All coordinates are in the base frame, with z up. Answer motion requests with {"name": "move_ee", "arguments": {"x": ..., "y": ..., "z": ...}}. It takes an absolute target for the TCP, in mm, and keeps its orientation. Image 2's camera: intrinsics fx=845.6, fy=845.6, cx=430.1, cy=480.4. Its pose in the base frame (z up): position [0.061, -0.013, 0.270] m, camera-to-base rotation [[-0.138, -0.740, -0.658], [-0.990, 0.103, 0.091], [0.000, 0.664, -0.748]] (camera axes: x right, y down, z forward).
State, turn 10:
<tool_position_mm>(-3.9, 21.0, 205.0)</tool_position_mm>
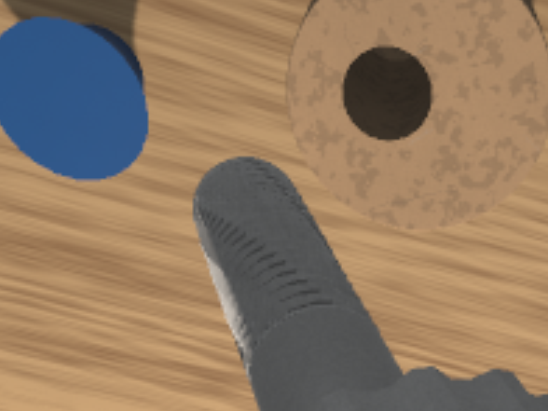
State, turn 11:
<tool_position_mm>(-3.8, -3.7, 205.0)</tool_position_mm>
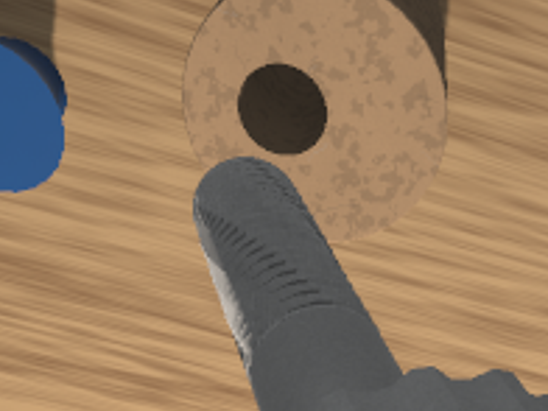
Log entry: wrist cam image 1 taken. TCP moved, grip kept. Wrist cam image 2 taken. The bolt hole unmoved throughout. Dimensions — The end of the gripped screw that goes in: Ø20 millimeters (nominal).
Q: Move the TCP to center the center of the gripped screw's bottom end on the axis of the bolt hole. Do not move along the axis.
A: {"name": "move_ee", "arguments": {"x": -4.0, "y": -3.4, "z": 205.0}}

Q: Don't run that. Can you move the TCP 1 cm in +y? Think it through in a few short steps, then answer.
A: Now at (-3.8, -3.7, 205.0)
Move by (0.0, 10.0, 0.0)
x: -3.8 + 0.0 = -3.8
y: -3.7 + 10.0 = 6.3
z: 205.0 + 0.0 = 205.0
=> {"name": "move_ee", "arguments": {"x": -3.8, "y": 6.3, "z": 205.0}}
